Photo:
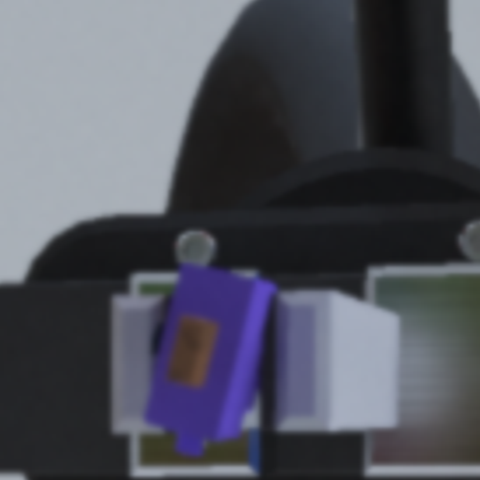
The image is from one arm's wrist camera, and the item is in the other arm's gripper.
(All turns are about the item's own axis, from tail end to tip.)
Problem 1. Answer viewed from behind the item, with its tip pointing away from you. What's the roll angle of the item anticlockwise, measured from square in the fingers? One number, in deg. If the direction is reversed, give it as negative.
14

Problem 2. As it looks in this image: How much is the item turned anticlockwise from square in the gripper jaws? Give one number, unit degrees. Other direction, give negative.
-14
